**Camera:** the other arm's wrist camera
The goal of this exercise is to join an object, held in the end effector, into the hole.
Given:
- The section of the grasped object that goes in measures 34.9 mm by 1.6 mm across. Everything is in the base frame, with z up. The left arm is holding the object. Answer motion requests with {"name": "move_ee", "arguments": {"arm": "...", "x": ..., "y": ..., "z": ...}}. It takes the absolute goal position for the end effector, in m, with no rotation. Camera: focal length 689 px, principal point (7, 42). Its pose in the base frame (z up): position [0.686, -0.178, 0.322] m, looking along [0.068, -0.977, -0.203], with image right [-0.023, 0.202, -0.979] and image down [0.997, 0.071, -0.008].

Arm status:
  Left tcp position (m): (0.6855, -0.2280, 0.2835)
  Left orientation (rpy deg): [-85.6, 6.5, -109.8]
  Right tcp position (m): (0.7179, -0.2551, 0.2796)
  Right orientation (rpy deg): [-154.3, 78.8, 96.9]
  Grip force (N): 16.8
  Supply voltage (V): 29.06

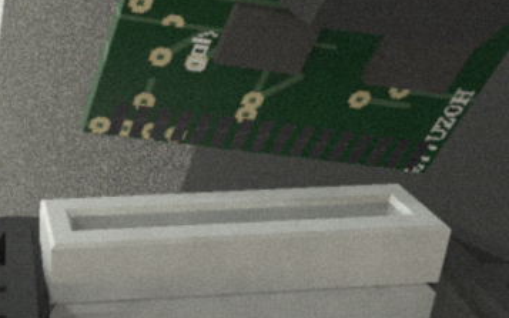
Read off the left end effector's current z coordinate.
0.2835 m

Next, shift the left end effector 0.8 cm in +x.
{"name": "move_ee", "arguments": {"arm": "left", "x": 0.6935, "y": -0.2280, "z": 0.2835}}

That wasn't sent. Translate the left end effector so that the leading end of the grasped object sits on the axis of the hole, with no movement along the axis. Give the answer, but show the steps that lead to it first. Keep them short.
Now at (0.6855, -0.2280, 0.2835)
Move by (-0.0015, -0.0049, -0.0022)
x: 0.6855 - 0.0015 = 0.6840
y: -0.2280 - 0.0049 = -0.2329
z: 0.2835 - 0.0022 = 0.2813
Final answer: {"name": "move_ee", "arguments": {"arm": "left", "x": 0.6840, "y": -0.2329, "z": 0.2813}}

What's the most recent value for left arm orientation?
[-85.6, 6.5, -109.8]
